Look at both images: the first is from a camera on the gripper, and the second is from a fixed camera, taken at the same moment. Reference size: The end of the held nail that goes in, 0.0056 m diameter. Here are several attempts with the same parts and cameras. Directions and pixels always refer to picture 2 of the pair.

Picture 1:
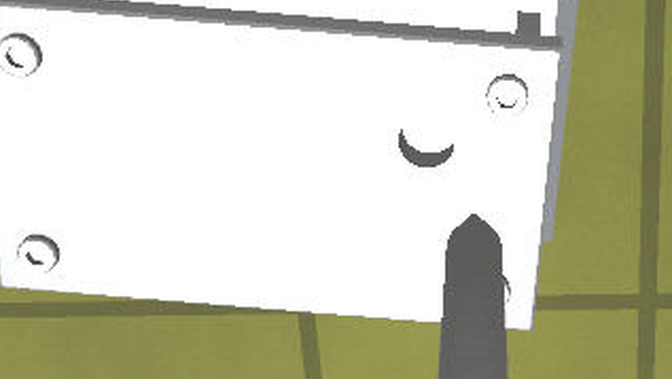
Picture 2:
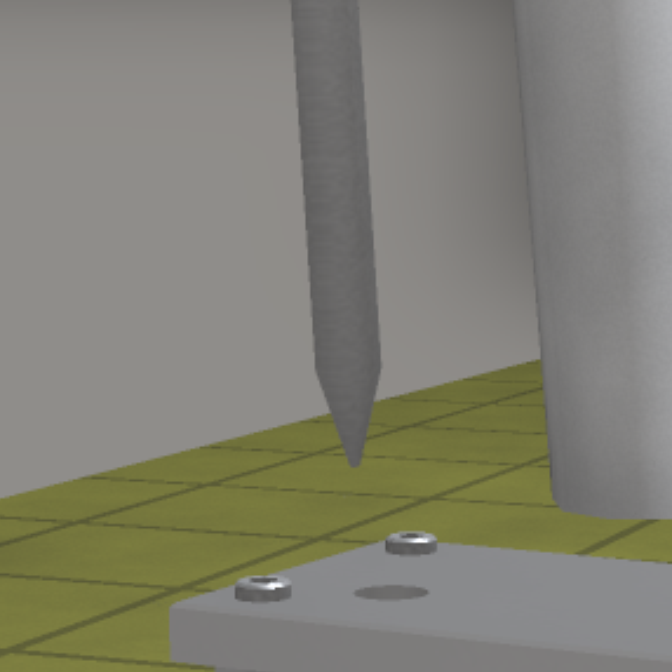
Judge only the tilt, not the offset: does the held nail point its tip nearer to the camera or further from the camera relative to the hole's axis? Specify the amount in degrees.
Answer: 1 degree further
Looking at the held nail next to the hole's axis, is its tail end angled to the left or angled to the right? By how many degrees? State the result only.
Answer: 3 degrees left
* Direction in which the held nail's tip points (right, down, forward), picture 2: [0.04, 0.99, 0.14]
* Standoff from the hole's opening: 9.8 mm

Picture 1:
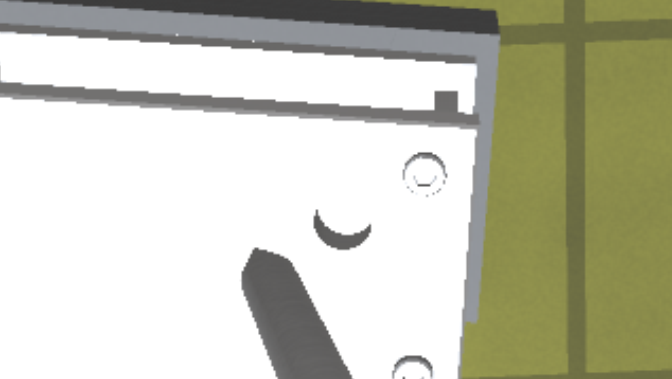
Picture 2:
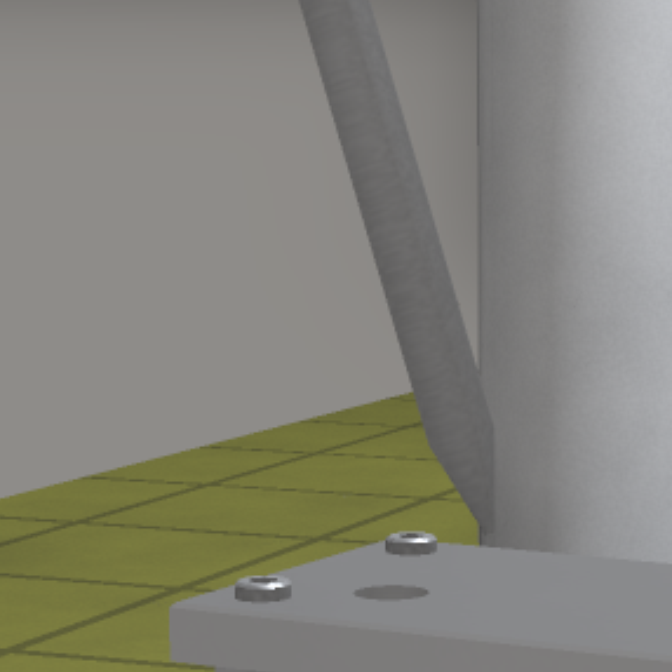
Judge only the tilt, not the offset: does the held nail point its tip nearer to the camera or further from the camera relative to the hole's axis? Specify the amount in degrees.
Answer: 6 degrees nearer
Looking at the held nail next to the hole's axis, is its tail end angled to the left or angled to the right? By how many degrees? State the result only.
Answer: 16 degrees left
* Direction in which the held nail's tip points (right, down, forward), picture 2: [0.28, 0.96, 0.04]
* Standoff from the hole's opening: 5.5 mm

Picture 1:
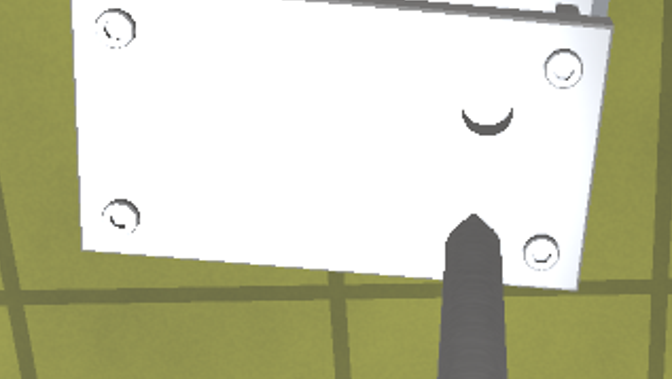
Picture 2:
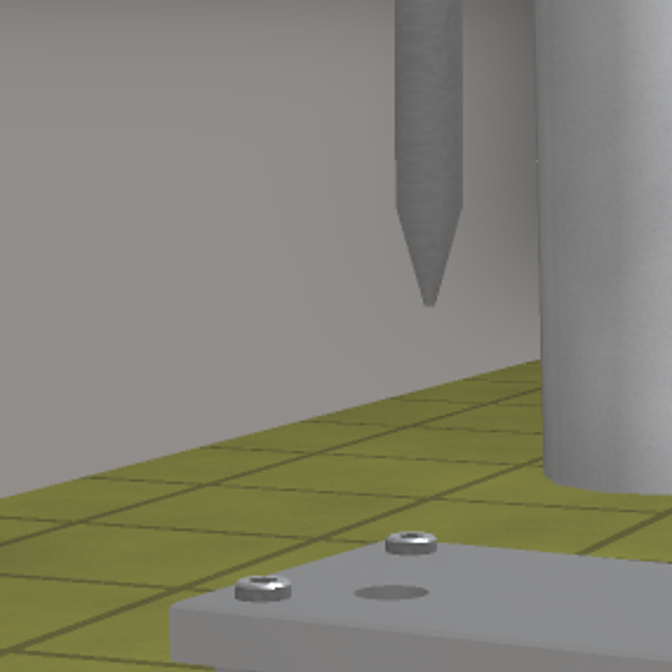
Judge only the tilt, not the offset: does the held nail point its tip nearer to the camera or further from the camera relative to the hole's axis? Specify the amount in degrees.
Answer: 0 degrees
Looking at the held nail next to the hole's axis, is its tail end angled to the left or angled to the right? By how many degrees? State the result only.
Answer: 0 degrees
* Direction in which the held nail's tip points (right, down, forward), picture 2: [-0.01, 0.99, 0.11]
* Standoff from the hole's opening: 23.9 mm

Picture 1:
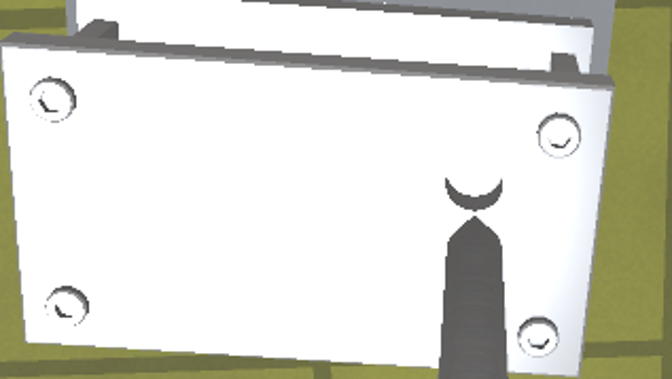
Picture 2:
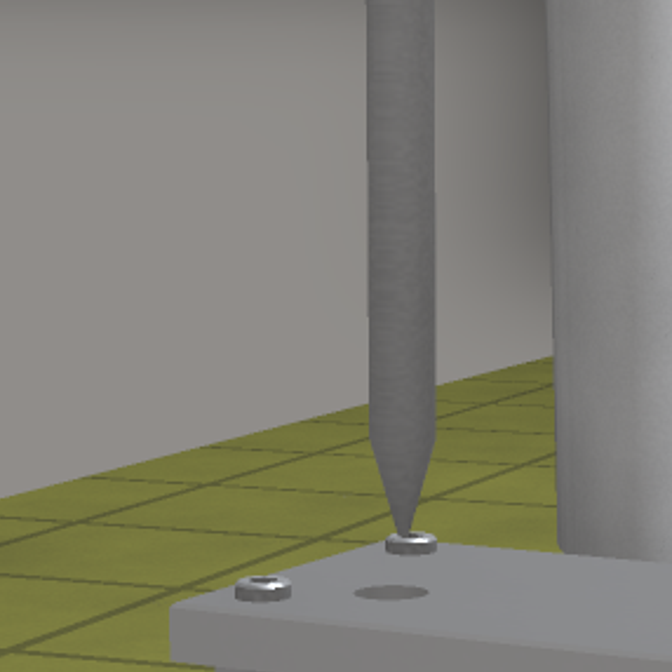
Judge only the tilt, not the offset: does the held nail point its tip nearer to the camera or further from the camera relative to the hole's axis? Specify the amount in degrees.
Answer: 0 degrees
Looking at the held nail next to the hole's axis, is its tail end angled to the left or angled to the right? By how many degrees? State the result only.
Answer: 0 degrees
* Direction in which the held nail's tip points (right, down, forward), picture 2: [-0.01, 0.99, 0.12]
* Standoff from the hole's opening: 4.4 mm

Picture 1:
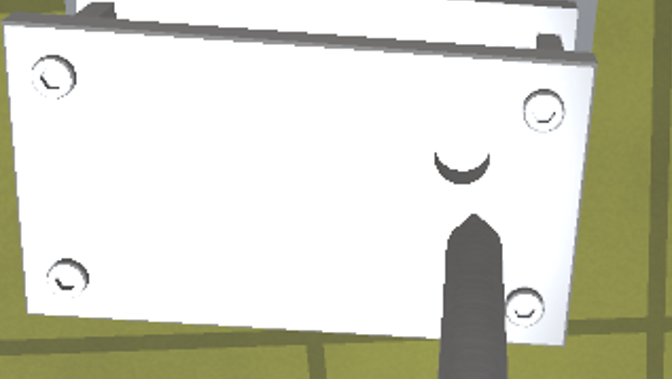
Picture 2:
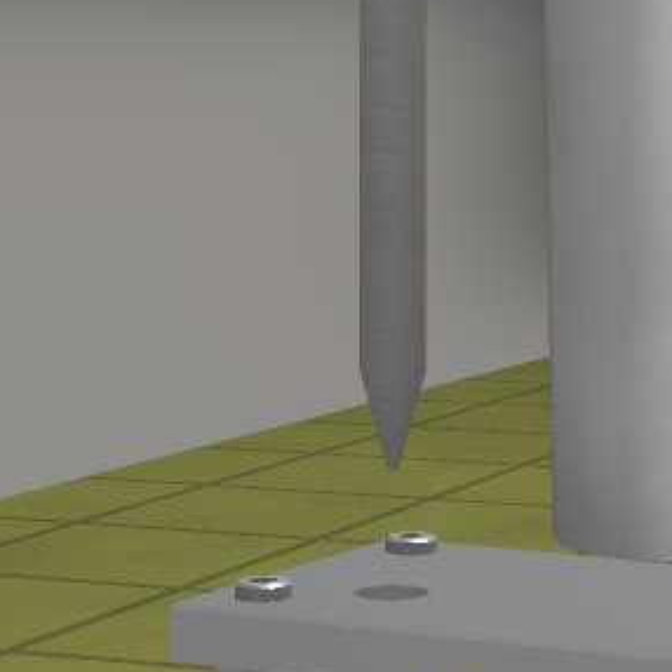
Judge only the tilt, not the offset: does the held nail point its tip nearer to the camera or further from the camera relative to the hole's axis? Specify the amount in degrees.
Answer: 0 degrees
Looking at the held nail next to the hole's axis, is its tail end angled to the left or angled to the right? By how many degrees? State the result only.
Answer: 0 degrees
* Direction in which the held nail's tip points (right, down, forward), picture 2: [-0.02, 0.99, 0.12]
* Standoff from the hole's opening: 10.0 mm
